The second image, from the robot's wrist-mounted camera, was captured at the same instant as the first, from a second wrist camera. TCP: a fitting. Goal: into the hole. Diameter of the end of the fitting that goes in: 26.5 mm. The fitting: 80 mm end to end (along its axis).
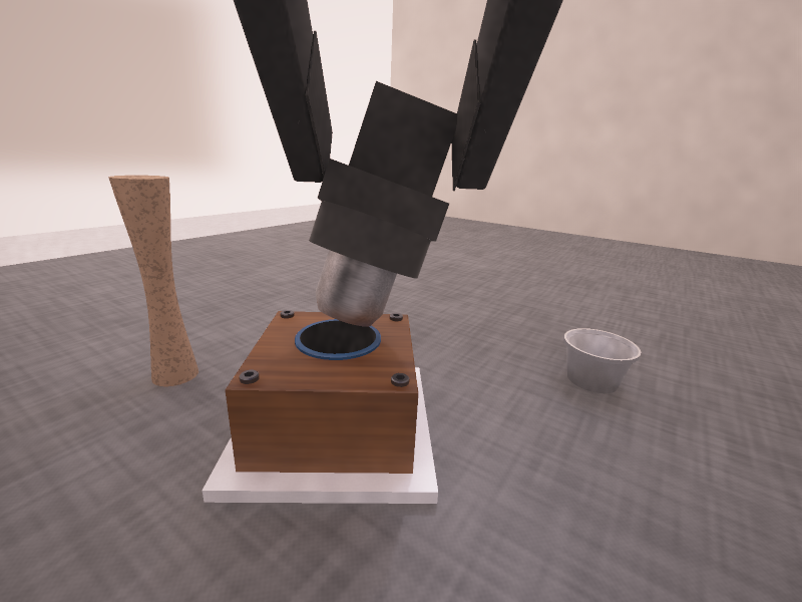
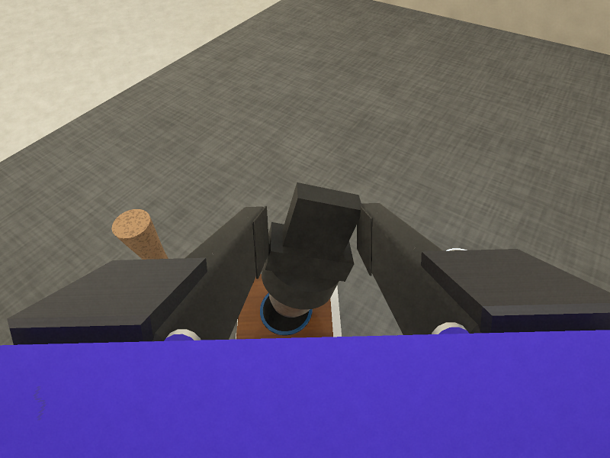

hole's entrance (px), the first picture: (338, 335)
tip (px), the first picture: (344, 316)
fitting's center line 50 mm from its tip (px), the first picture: (388, 187)
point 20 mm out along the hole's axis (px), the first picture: (337, 286)
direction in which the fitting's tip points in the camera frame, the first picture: [-0.33, 0.94, 0.11]
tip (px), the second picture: (289, 302)
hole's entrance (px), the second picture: (286, 308)
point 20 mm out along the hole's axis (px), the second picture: (283, 294)
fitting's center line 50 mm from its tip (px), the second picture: (311, 243)
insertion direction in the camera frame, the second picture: [0.03, 0.59, 0.80]
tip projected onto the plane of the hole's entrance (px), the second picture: (289, 308)
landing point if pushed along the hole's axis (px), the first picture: (345, 335)
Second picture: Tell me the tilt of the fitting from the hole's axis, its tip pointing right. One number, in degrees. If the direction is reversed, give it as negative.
-19
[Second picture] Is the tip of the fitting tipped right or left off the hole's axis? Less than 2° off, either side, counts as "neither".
left
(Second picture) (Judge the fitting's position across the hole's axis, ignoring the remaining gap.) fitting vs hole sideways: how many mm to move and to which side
2.5 mm, left
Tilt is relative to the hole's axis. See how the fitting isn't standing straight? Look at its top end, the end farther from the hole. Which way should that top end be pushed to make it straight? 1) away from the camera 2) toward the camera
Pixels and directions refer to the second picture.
2
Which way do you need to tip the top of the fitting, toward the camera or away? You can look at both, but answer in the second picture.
toward
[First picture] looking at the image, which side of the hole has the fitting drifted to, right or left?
right
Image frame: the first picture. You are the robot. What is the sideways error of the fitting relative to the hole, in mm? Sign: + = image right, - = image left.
+2.5 mm
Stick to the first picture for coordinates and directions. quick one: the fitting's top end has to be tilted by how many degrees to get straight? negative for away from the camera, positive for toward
+11°
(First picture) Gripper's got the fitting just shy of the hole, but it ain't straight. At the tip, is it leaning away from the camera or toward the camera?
Toward
